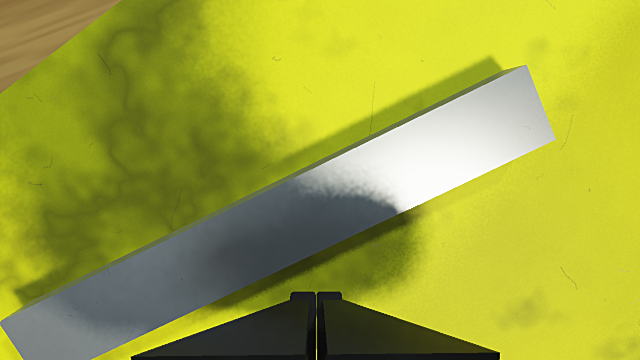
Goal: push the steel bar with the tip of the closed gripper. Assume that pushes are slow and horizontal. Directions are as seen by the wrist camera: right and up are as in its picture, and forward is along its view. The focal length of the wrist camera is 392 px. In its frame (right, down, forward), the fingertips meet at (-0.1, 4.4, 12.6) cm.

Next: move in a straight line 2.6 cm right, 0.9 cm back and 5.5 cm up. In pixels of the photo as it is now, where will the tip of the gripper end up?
(403, 143)

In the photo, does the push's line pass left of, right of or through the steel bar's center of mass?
Right of it

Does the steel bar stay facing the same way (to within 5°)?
No

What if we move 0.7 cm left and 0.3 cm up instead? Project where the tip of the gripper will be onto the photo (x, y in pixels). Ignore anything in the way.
(293, 308)
